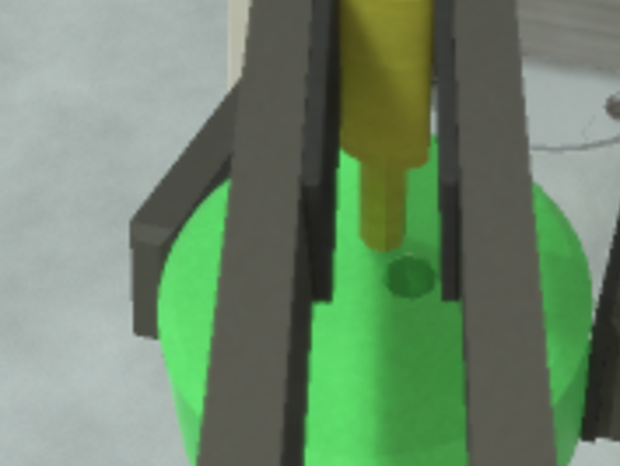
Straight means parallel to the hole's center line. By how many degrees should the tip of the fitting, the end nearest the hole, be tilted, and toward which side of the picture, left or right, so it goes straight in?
3° to the right
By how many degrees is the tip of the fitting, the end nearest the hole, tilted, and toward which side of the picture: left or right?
3° to the left
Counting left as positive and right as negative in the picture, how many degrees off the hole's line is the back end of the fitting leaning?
-3°
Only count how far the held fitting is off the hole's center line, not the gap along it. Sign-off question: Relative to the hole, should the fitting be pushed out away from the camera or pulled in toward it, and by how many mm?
In toward the camera, 4.2 mm
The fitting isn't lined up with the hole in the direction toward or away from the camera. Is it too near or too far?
Too far
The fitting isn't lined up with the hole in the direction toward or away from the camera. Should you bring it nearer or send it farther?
Nearer
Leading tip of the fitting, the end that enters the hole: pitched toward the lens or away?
Toward the lens
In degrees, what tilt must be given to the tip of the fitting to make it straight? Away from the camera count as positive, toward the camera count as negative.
+5°
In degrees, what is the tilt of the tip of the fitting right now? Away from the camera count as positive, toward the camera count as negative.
-5°
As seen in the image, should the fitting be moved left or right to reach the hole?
Right
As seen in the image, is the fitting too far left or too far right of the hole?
Too far left
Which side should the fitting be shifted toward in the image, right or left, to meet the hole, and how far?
Right, 2.8 mm
